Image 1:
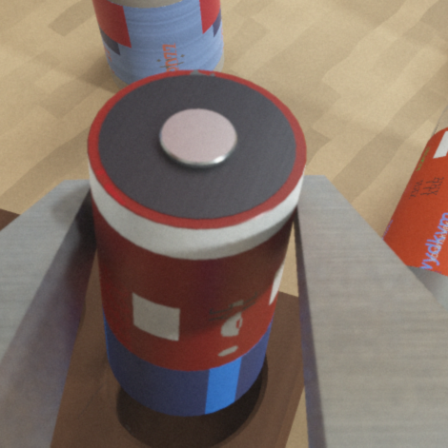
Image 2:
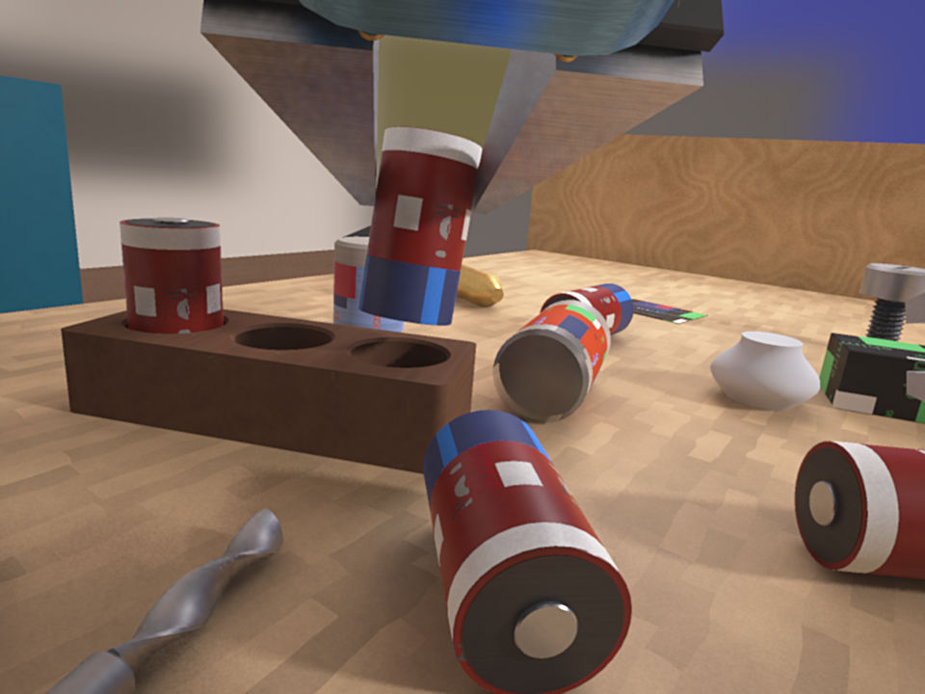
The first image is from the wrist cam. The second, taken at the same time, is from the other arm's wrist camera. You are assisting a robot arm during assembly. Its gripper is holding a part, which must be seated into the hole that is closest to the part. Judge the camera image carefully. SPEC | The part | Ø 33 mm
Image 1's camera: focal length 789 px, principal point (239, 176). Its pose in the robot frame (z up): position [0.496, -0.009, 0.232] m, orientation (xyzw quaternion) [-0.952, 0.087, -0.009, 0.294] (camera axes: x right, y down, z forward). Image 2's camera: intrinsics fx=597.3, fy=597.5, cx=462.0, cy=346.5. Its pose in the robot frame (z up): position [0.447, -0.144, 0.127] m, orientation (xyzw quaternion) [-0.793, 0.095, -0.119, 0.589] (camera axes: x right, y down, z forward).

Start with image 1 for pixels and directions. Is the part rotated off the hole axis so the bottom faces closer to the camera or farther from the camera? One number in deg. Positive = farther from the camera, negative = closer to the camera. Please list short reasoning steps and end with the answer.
If it were straight, the part would be seen about 23° from end-on
It's seen about 29° from end-on
Its top leans 29 - 23 = 6° farther from the camera, so its bottom points closer to the camera
Final answer: -6

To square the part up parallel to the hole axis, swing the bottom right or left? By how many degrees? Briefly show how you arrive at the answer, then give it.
Bottom at (186, 341)
50 mm back along its center line: (195, 187)
If it were straight, that would be at (158, 217)
The difference has a component of 44.2 px right
At about 6.33 px/mm, that's 44.2 / 6.33 = 7.0 mm
Its top leans asin(7.0 / 50) = 8° that way, so its bottom points left
Final answer: 8 degrees right

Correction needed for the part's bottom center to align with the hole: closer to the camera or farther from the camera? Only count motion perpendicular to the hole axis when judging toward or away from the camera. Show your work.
Image 1: bottom at (186, 341), hole at (183, 371)
Image 2: bottom at (405, 316), hole at (399, 351)
Let g be the gap along the axis, d the offset away from image 1's camera, and s the offset to the right in image 1
s ≈ 2.1 mm
In image 1 it looks 5.6 mm out along the axis: 0.36 g + 0.93 d - 0.01 s = 5.6
In image 2 it looks 12.2 mm out along the axis: 0.96 g + 0.28 d + 0.09 s = 12.2
Solving: g = 12.1 mm, d = 1.4 mm
Final answer: closer

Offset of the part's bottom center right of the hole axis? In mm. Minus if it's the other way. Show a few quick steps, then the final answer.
Bottom at (186, 341), hole at (183, 371)
Gap along the axis ≈ 12.2 mm
Pushed straight in, it lands at (191, 363)
Its miss has a component of 9.5 px right
Scale that way ≈ 4.57 px/mm
Offset = 9.5 / 4.57 = 2.1 mm
Final answer: +2.1
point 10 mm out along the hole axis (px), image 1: (179, 354)
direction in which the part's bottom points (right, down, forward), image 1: [-0.08, 0.65, 0.75]
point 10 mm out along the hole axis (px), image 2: (400, 324)
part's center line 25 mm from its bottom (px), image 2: (416, 246)
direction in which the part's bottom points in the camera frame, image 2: [-0.17, 0.97, 0.14]
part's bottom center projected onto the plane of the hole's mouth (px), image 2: (403, 350)

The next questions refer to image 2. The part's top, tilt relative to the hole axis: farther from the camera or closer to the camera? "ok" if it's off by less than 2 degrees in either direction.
farther

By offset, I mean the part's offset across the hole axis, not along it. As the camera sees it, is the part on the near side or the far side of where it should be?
the far side

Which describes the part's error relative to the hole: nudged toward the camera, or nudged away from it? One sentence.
It's nudged away from the camera.
